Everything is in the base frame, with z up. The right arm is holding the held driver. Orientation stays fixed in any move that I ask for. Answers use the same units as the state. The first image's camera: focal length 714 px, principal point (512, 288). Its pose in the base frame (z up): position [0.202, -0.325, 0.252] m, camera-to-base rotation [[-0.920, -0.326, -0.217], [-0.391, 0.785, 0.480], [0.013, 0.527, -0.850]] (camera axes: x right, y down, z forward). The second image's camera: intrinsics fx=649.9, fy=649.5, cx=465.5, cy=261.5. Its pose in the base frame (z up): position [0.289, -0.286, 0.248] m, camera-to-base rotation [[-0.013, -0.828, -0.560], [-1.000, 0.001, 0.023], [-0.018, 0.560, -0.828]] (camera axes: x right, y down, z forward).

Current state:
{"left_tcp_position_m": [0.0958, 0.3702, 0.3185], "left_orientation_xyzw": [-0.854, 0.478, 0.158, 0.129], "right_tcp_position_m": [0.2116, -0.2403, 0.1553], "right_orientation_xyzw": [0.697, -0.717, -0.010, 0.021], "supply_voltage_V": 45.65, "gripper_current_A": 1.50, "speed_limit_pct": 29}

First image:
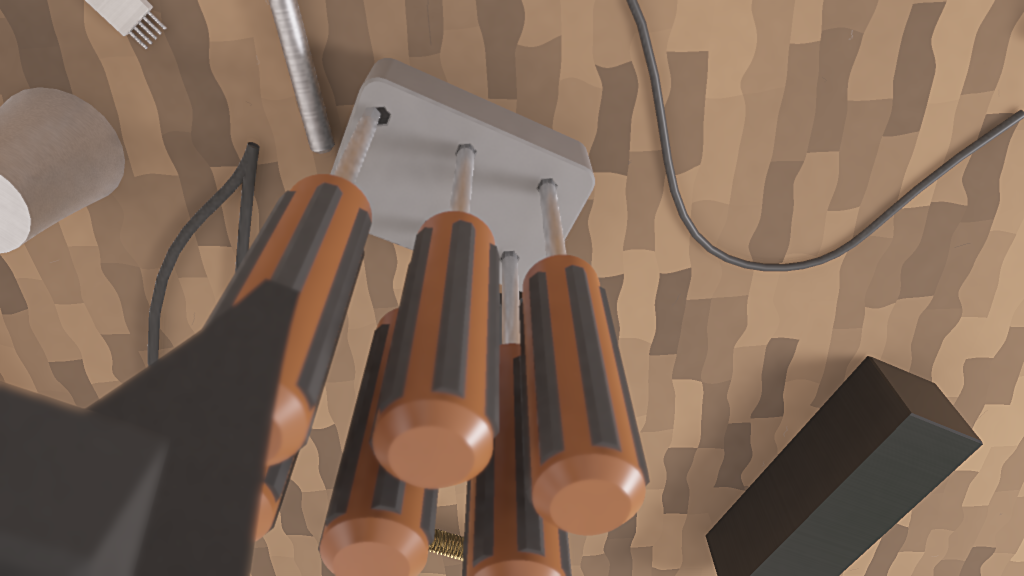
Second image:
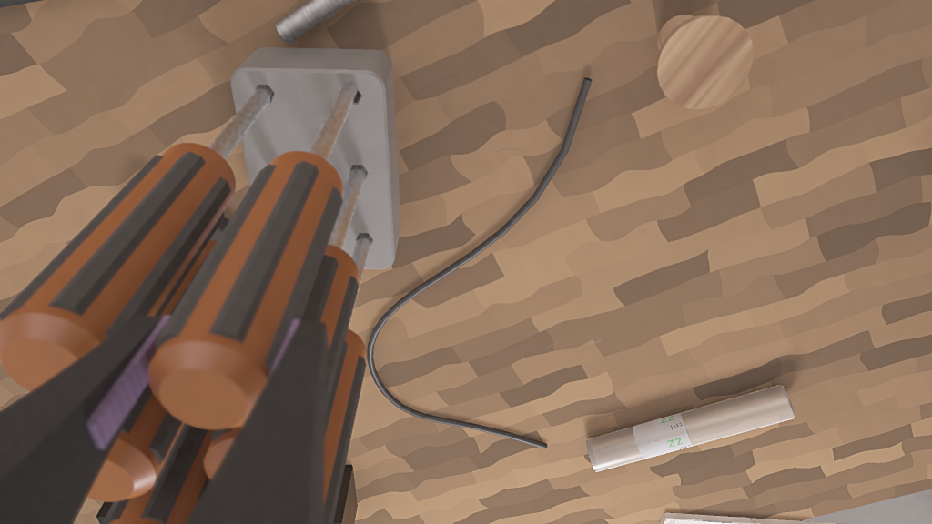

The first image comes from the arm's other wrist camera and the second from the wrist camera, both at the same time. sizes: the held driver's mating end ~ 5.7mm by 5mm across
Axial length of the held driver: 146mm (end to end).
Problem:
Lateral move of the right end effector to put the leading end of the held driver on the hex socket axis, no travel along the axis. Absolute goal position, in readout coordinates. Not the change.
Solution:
[0.2090, -0.2407, 0.1553]
